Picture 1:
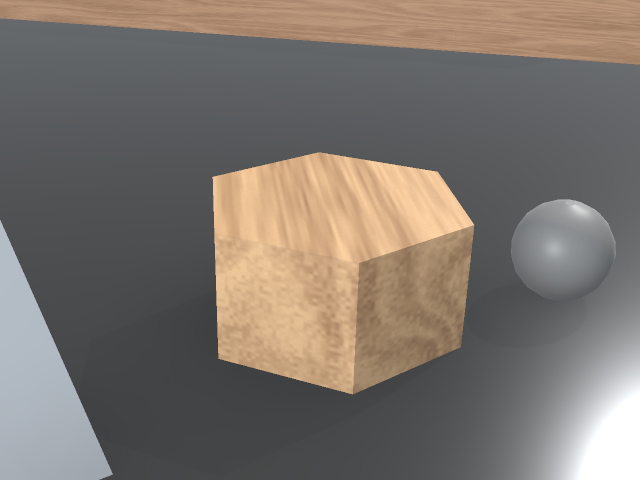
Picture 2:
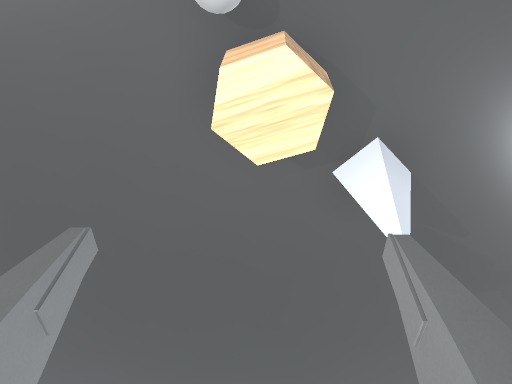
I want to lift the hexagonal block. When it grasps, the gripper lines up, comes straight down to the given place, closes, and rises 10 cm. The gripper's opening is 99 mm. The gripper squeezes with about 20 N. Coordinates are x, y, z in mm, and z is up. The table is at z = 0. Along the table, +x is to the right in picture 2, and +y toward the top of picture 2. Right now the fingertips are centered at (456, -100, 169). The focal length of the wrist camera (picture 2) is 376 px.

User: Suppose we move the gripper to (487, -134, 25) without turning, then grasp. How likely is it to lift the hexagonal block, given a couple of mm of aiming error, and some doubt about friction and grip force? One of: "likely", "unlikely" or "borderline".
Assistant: unlikely
